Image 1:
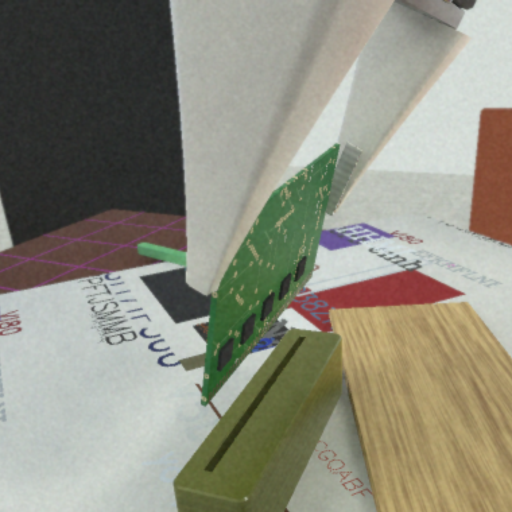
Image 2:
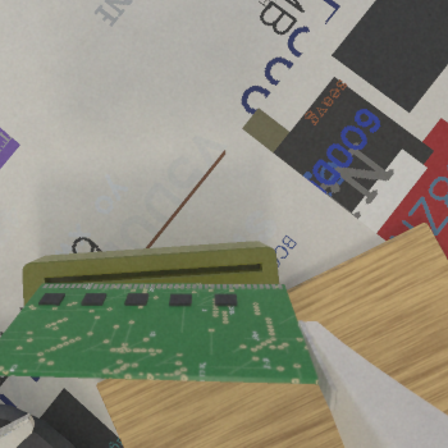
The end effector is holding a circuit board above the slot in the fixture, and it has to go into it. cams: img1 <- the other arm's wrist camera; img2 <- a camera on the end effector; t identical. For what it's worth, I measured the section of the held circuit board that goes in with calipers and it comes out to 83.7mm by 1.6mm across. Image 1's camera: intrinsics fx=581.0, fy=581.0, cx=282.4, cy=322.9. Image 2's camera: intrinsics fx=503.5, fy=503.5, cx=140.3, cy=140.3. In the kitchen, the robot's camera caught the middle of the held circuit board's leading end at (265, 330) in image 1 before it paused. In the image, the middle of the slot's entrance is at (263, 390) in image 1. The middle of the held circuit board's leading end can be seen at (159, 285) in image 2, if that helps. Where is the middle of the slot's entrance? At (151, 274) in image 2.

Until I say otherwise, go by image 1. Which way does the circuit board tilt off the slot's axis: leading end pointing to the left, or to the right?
left
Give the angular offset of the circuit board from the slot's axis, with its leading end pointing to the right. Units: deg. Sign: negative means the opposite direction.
-11
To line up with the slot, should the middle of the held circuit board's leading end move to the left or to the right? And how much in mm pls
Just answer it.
left, 2 mm
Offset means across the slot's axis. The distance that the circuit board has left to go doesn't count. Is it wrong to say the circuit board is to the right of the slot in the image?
No
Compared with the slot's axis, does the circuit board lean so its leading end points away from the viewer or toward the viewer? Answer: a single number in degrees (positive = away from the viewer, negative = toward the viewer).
10
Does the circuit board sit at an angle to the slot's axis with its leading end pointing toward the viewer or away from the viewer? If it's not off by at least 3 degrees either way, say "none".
away
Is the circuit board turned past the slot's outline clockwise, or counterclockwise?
clockwise
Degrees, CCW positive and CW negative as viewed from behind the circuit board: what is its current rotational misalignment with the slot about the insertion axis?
-2°
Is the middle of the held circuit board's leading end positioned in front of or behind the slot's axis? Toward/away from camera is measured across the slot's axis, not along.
behind
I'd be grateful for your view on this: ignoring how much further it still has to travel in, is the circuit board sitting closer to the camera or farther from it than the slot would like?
farther
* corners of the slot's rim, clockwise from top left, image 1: (298, 336), (304, 337), (213, 468), (204, 466)
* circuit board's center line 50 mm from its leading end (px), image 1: (289, 188)
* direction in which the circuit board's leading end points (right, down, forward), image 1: [-0.15, 0.80, 0.57]
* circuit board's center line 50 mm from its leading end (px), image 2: (140, 370)
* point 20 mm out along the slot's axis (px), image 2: (149, 283)
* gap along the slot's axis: 22 mm
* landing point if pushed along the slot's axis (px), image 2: (161, 276)
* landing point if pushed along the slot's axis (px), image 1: (269, 385)
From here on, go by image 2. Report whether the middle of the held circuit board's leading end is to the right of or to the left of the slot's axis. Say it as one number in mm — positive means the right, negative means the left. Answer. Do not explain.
4
